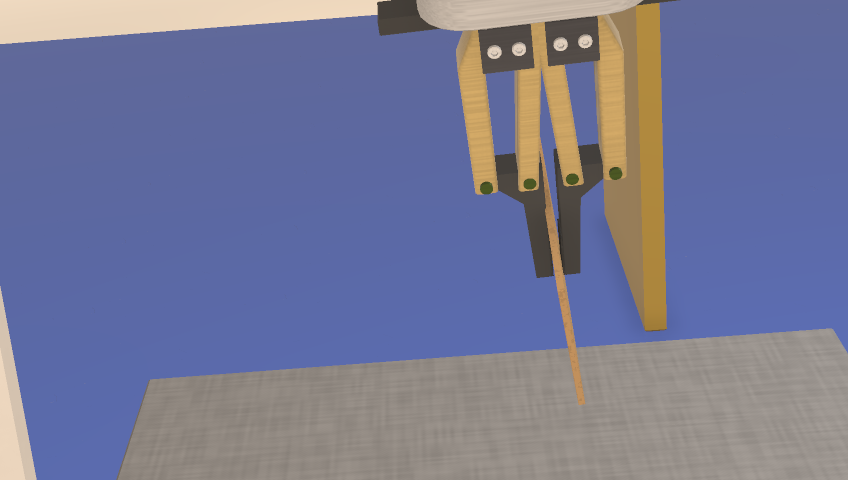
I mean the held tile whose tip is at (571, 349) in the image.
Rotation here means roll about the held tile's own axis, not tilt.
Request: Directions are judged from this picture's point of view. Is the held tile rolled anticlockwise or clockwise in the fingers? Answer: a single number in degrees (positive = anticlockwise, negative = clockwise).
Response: 4
